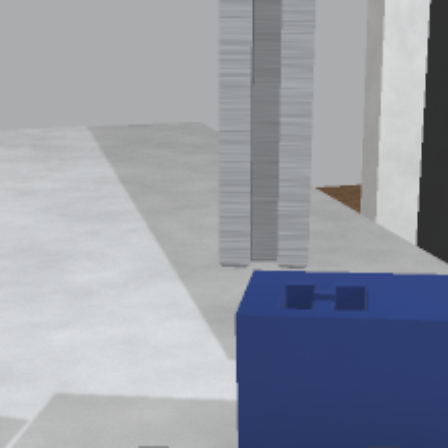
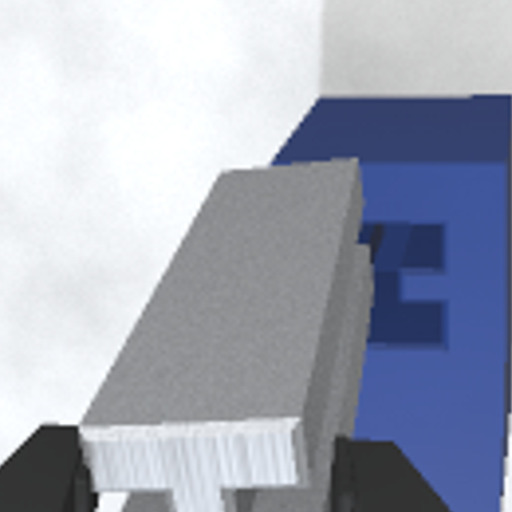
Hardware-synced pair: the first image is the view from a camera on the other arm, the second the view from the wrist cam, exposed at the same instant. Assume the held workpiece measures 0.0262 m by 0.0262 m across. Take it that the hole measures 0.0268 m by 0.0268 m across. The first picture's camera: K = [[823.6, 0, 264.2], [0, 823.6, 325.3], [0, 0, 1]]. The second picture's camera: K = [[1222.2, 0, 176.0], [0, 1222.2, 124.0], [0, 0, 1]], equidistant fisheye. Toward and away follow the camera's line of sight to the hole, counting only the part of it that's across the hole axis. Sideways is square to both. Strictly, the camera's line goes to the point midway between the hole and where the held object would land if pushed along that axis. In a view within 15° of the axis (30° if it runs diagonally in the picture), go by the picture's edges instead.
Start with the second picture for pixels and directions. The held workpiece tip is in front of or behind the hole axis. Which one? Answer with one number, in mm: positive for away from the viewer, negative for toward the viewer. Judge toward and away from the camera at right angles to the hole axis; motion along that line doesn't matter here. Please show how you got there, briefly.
The second picture: leading end at (298, 227), hole at (378, 286)
The first picture: leading end at (264, 260), hole at (323, 295)
Let g be the gap along the axis, d the offset away from the second picture's camera, and s the offset to the right in the second picture
s ≈ -19.2 mm
In the second picture it looks -5.5 mm out along the axis: 0.4 g + 0.91 d + 0.09 s = -5.5
In the first picture it looks 10.5 mm out along the axis: 0.95 g - 0.14 d + 0.28 s = 10.5
Solving: g = 15.1 mm, d = -10.8 mm
So: -10.8
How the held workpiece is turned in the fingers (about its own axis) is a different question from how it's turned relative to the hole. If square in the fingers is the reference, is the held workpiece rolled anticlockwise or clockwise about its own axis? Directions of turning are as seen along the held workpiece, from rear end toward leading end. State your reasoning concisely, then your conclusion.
Across its leading end, its midline runs from (237, 233) to (360, 222)
Square in the fingers, that would run from (237, 221) to (360, 233)
So it's rolled about 11° anticlockwise
So: Anticlockwise
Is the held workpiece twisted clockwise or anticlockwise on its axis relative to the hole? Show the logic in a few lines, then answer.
Across its leading end, its midline runs from (237, 233) to (360, 222)
Matched to the hole, that would run from (237, 228) to (360, 226)
So it's rolled about 4° anticlockwise
So: Anticlockwise
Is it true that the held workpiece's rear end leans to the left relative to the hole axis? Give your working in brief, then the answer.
Leading end at (298, 227)
50 mm back along its center line: (262, 340)
If it were straight, that would be at (235, 336)
The difference has a component of 27.0 px to the right
At about 6.5 px/mm, that's 27.0 / 6.5 = 4.2 mm
Its rear end leans asin(4.2 / 50) = 5° that way, so its leading end points to the left
So: No
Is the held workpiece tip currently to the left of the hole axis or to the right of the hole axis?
Left
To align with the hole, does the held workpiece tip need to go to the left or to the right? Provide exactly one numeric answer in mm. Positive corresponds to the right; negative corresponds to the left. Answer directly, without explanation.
19.2
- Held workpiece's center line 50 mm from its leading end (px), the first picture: (267, 91)
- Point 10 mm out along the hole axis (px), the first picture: (324, 265)
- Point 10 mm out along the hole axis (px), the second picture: (371, 305)
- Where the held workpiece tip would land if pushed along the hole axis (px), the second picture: (313, 202)
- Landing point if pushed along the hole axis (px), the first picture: (265, 306)
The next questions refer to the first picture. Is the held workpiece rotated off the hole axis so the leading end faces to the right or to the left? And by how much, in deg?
Left, 1°
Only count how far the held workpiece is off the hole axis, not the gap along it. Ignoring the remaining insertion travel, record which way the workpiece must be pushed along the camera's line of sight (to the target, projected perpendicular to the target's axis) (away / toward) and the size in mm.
Away, 11.5 mm
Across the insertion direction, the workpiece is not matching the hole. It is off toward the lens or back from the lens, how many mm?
Toward the lens, 11.5 mm.
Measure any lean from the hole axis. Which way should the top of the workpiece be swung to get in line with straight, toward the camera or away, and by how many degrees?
Toward the camera, 5°
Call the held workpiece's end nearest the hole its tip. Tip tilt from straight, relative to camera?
5° toward the camera.
